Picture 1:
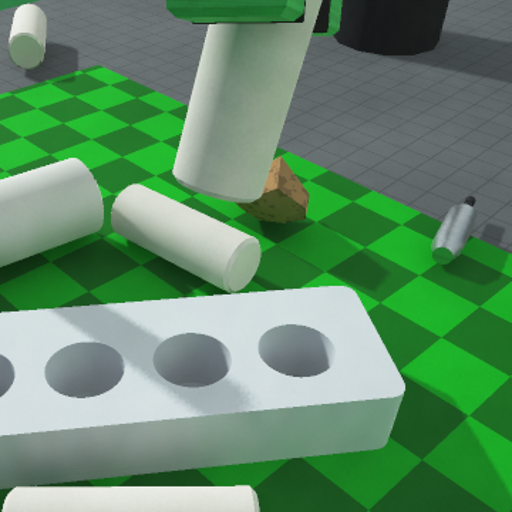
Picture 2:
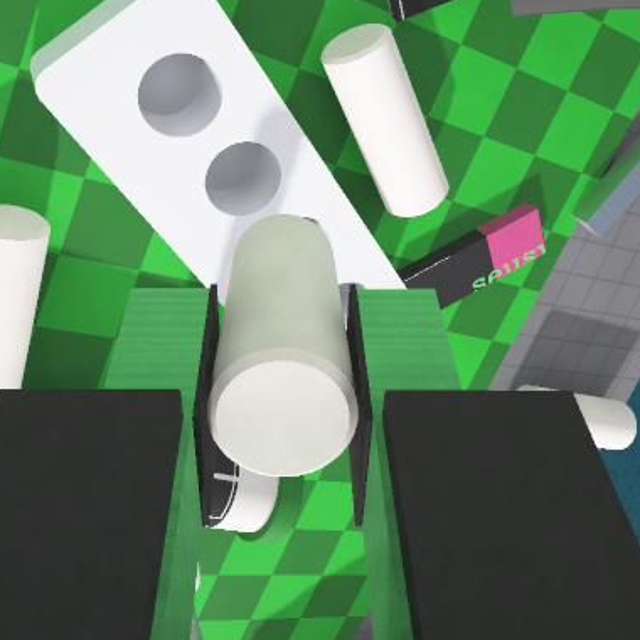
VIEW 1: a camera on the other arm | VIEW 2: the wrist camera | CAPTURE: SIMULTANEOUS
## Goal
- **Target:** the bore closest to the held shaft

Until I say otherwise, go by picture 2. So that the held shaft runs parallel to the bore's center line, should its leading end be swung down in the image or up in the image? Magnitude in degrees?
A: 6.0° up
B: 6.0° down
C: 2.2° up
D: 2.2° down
A
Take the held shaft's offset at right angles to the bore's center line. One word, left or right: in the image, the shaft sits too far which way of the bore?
left
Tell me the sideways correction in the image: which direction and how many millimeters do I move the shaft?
Right, 6.0 mm
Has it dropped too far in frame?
No
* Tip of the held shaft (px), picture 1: (215, 188)
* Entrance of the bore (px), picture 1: (192, 359)
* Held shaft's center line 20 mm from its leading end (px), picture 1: (242, 90)
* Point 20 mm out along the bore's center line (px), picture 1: (194, 296)
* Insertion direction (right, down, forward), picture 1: [0.00, 0.74, 0.68]
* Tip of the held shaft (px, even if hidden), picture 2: (283, 259)
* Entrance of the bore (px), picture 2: (243, 179)
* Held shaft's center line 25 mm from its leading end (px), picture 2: (283, 318)
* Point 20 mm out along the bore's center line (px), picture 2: (270, 211)
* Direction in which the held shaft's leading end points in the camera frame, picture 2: [0.00, -0.33, 0.94]
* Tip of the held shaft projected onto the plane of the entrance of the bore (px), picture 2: (220, 176)
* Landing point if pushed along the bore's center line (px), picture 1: (207, 346)
